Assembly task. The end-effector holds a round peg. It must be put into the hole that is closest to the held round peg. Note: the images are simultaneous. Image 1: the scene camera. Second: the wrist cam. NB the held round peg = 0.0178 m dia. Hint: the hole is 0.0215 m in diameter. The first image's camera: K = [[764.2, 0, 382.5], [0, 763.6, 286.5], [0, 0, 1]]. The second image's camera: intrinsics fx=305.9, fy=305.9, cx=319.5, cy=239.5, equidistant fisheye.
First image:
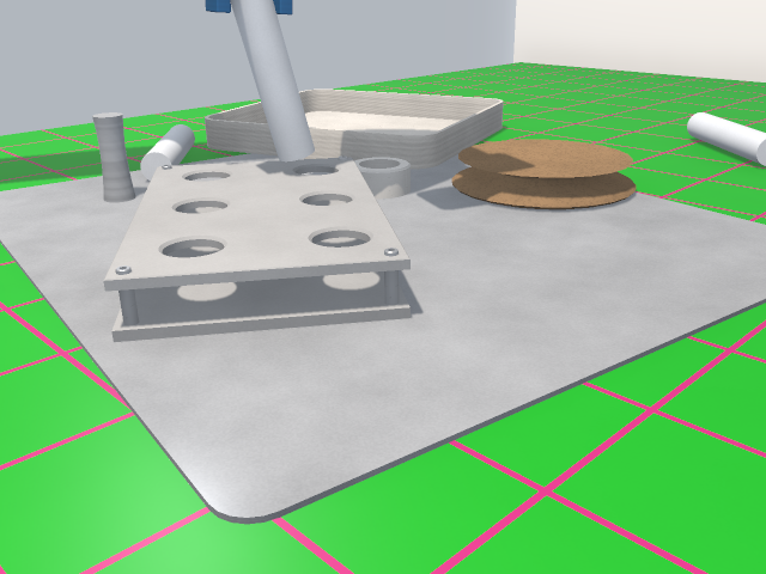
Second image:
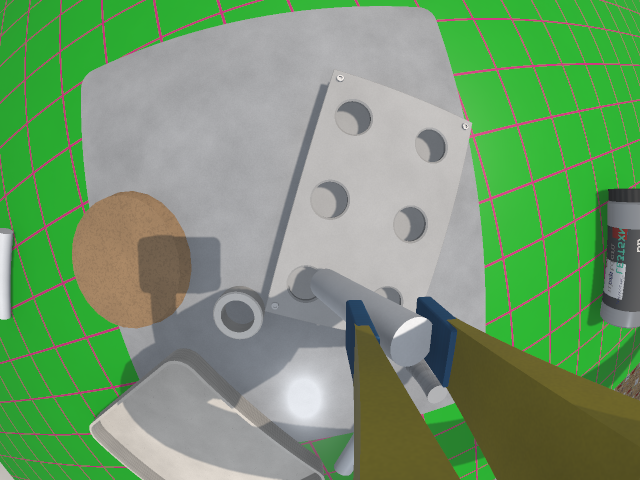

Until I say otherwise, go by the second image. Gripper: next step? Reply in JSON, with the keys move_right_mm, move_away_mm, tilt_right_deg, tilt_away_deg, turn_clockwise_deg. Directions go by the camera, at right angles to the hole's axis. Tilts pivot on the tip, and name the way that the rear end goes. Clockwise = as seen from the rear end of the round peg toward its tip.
{"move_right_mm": -11.1, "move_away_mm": 0.1, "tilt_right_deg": -14, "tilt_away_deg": -2, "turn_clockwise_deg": 0}
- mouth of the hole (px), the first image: [317, 169]
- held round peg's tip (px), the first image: [296, 154]
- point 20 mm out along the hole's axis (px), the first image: [315, 128]
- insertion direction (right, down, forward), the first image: [0.01, 0.92, 0.38]
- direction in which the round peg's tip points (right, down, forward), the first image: [0.22, 0.85, 0.48]
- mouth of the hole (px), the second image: [306, 284]
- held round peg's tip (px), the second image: [325, 283]
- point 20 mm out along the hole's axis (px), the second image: [307, 294]
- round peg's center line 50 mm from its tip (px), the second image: [363, 309]
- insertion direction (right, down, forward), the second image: [-0.08, -0.12, 0.99]
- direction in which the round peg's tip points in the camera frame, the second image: [-0.32, -0.09, 0.94]
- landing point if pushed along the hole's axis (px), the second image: [323, 279]
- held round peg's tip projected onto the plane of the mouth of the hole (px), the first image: [297, 172]
